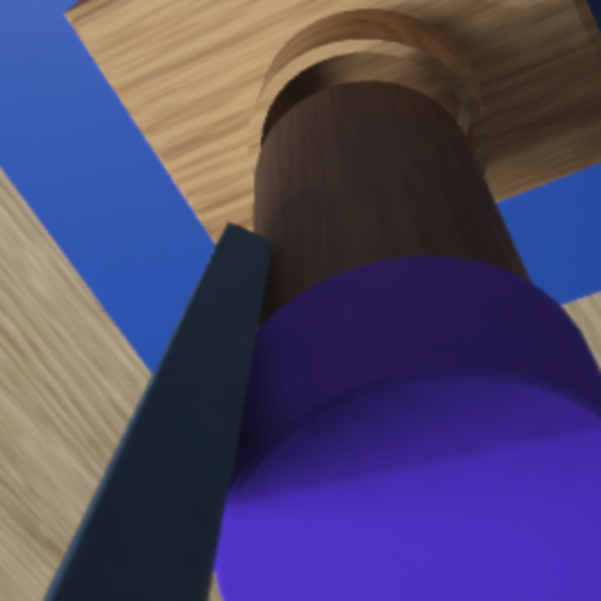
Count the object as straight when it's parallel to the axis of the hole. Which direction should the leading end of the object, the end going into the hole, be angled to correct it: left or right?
right

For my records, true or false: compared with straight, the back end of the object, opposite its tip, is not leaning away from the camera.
True

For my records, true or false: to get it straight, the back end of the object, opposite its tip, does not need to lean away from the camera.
False
